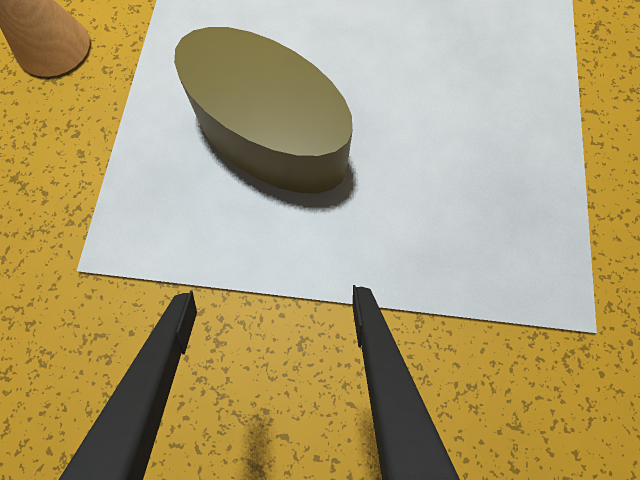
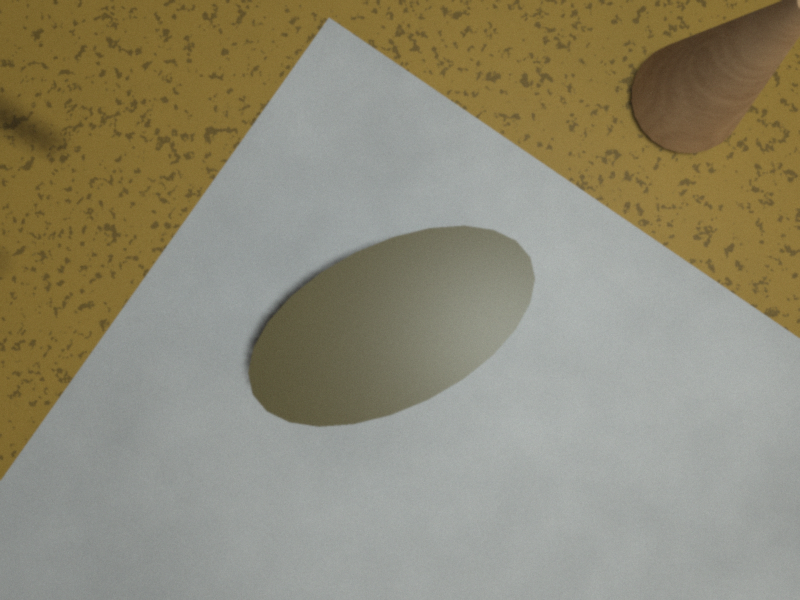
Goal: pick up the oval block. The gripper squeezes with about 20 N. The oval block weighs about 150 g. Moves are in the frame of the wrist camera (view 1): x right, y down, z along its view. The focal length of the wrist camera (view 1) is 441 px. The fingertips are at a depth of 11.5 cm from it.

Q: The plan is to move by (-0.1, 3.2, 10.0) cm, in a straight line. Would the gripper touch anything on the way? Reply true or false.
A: true

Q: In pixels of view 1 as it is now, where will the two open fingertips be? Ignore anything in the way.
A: (251, 339) and (335, 335)

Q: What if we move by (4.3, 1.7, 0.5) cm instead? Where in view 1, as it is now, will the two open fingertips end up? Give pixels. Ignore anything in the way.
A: (359, 361) and (509, 355)

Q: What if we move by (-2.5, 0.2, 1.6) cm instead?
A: (126, 301) and (264, 296)

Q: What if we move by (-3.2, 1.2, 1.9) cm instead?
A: (108, 333) and (244, 327)

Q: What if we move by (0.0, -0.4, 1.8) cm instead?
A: (212, 279) and (348, 274)

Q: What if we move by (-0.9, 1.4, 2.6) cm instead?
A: (189, 334) and (317, 329)
